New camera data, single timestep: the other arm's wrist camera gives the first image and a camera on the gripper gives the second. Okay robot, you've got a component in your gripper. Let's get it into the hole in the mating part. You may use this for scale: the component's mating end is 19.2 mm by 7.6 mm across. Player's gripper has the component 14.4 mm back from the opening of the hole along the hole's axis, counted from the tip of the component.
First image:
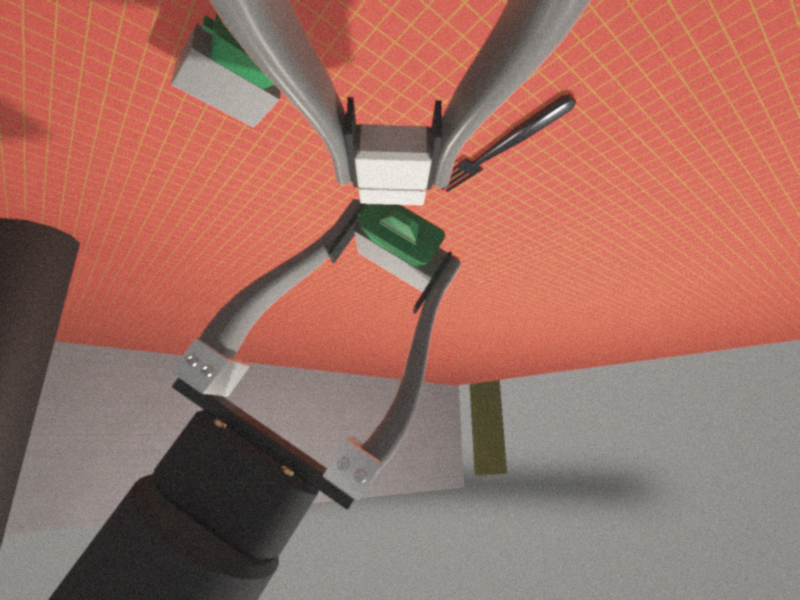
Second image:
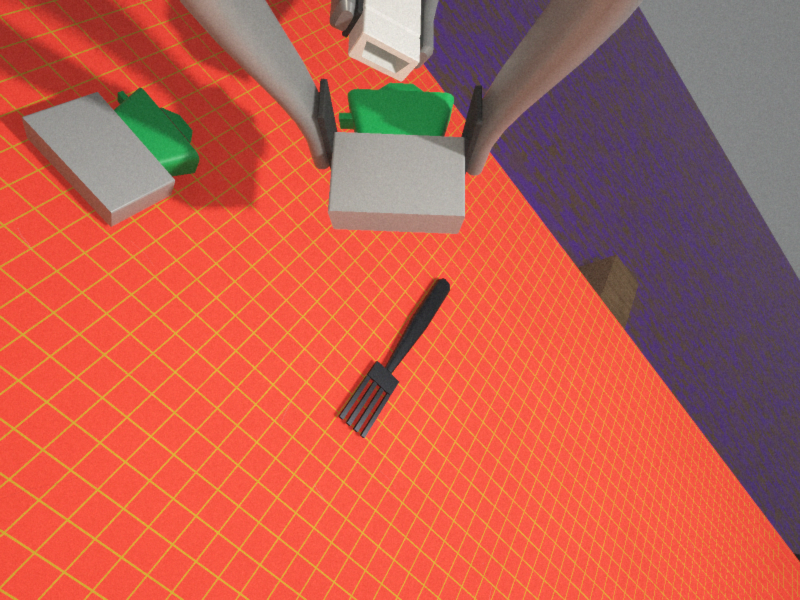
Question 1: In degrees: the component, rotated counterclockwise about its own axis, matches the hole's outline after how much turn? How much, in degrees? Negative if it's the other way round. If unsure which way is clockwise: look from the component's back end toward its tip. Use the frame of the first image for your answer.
-31.2

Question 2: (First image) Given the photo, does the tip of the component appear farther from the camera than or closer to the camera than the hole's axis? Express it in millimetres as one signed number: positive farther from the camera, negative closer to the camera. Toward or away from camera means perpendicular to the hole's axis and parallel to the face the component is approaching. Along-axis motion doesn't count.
-5.7

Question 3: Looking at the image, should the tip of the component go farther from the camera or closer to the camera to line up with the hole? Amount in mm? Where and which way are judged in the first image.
Farther, 5.7 mm

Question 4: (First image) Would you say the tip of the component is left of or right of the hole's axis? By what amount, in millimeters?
Right, 5.0 mm

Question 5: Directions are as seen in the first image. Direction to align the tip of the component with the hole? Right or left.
Left
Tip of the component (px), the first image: [402, 218]
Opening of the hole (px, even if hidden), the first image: [392, 188]
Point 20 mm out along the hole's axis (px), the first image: [391, 211]
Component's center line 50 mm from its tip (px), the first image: [399, 258]
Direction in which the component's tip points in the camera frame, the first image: [0.03, -0.26, -0.97]
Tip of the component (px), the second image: [401, 86]
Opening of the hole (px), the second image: [383, 59]
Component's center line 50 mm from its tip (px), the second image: [396, 208]
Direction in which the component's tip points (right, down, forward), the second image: [0.03, -0.97, 0.23]
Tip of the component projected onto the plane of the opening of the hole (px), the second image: [402, 54]
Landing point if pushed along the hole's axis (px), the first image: [404, 202]
